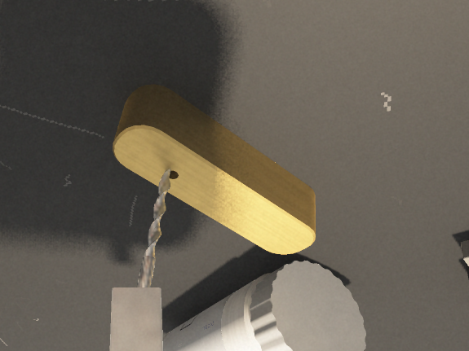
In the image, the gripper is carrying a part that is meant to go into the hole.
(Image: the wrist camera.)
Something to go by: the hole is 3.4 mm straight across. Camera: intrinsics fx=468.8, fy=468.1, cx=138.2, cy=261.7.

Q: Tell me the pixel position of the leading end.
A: (167, 171)
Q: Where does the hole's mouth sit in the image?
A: (172, 174)
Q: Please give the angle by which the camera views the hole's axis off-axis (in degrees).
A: 48°
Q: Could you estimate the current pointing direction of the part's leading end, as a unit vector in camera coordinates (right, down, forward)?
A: [0.19, -0.84, 0.51]
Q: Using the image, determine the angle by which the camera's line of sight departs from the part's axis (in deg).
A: 48°
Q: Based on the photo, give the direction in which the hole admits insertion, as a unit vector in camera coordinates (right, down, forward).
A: [0.19, -0.84, 0.51]
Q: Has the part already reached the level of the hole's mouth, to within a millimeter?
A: yes
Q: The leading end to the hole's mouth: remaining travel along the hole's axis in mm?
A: 0.1 mm
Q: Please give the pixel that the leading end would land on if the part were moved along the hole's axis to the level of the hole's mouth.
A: (167, 171)
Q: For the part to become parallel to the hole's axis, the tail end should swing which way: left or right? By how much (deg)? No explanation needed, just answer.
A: 0°
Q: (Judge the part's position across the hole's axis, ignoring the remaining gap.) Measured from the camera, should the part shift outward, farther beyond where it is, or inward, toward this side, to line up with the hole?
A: Outward
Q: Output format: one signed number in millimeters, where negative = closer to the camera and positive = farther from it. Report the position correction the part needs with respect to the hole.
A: 1.1
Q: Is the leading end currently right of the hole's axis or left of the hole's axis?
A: left
